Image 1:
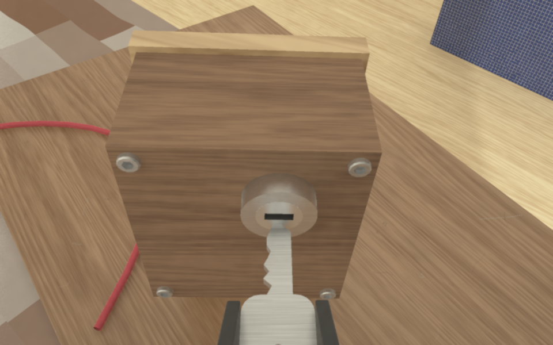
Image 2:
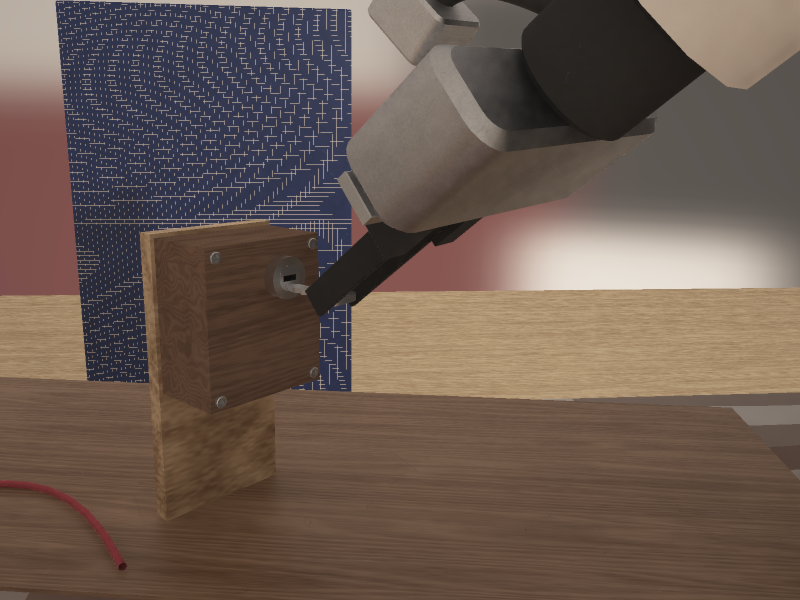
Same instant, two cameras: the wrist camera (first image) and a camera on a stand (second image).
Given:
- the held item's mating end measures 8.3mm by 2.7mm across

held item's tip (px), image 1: (276, 226)
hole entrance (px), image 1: (279, 216)
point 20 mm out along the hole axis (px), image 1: (279, 276)
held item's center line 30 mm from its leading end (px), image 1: (277, 319)
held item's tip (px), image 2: (289, 287)
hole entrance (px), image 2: (289, 277)
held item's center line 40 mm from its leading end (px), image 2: (341, 298)
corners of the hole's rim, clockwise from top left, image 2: (283, 276), (295, 273), (295, 279), (283, 282)
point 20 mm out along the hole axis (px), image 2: (315, 283)
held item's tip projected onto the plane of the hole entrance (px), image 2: (289, 286)
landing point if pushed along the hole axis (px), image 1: (276, 226)

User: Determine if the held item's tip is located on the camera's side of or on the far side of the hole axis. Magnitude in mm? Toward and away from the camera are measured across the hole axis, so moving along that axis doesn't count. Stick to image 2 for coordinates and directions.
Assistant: far side, 1.1 mm

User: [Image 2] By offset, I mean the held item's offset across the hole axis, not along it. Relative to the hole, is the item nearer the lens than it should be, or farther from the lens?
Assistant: Farther

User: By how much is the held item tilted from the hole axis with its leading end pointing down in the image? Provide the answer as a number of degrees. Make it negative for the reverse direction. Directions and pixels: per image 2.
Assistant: 0
